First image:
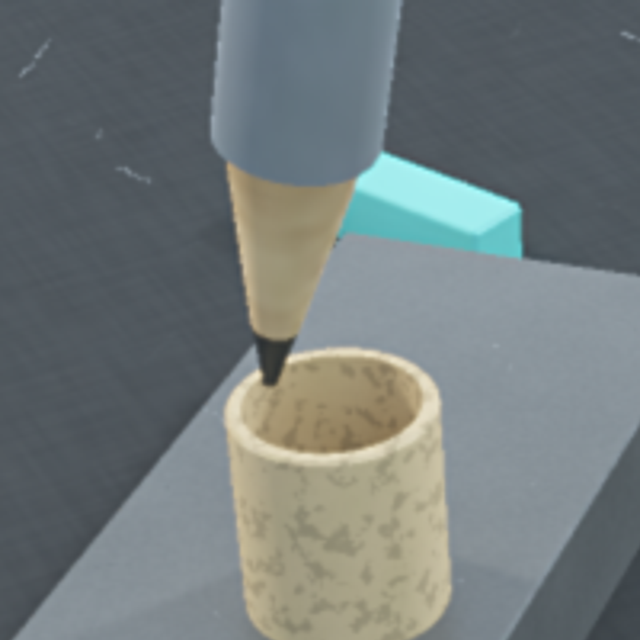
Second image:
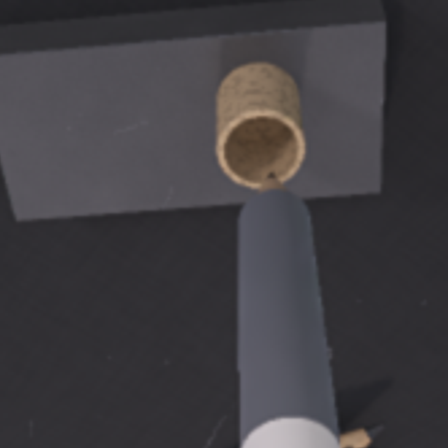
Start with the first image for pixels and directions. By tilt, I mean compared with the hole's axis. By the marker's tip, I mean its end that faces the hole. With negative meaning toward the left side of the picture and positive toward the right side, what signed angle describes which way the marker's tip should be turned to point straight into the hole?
+9.9°

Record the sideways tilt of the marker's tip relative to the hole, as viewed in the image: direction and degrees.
Left, 9.9°

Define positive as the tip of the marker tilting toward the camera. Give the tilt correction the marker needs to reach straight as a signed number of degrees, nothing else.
4.5

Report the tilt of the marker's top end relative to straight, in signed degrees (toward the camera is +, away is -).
+4.5°

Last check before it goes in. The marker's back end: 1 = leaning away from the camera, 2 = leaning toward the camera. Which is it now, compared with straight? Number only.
2

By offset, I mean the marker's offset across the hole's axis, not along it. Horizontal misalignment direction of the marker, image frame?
left

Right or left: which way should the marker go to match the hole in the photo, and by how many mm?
Right, 6 mm

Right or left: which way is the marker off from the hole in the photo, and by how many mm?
Left, 6 mm
